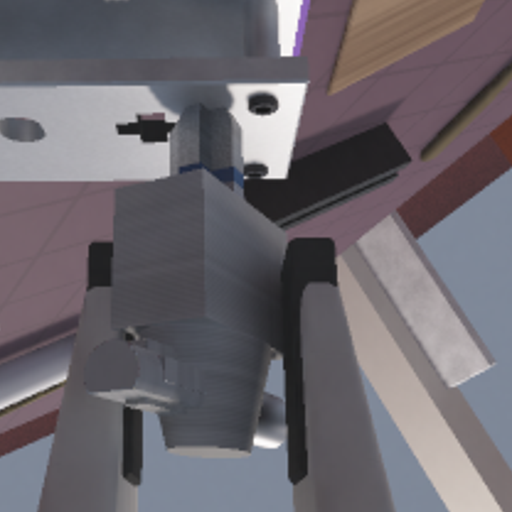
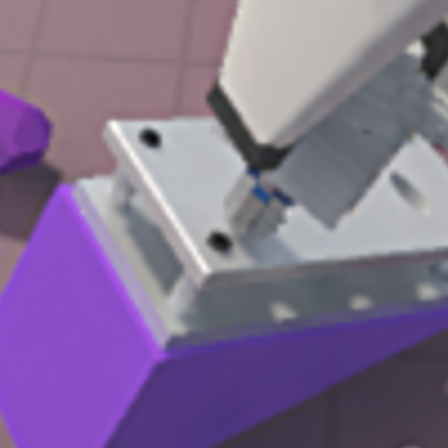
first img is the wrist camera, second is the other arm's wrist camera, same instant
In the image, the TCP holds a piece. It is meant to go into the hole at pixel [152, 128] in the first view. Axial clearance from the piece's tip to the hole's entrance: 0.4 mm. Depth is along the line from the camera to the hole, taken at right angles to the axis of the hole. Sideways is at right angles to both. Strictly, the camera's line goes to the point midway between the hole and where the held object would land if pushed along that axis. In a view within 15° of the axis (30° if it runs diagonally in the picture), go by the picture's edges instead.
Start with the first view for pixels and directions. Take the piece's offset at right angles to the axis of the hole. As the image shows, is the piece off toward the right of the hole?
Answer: Yes

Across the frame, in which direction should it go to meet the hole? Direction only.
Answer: left

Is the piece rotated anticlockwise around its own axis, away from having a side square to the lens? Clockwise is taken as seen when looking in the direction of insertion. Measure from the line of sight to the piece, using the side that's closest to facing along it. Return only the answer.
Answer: yes

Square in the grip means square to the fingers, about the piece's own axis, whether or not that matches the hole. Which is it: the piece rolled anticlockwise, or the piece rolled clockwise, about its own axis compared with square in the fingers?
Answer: anticlockwise

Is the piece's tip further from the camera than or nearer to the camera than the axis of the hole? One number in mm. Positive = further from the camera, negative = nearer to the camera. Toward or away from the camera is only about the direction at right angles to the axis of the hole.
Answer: -5.2

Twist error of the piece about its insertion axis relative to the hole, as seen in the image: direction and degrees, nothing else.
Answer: counterclockwise 27°

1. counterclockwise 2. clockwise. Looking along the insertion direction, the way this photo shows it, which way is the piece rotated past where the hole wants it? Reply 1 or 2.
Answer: 1

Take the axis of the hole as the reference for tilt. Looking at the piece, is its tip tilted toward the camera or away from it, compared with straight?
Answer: away

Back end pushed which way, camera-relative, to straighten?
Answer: Away from the camera.
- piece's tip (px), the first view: (205, 116)
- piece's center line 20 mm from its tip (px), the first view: (207, 254)
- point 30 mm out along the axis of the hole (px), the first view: (150, 338)
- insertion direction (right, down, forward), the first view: [-0.01, -0.96, 0.30]
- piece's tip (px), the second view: (244, 223)
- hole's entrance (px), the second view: (262, 202)
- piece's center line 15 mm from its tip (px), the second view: (287, 161)
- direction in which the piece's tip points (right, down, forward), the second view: [-0.43, 0.75, 0.51]
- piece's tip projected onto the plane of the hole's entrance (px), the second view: (243, 225)
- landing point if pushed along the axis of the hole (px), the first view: (205, 113)
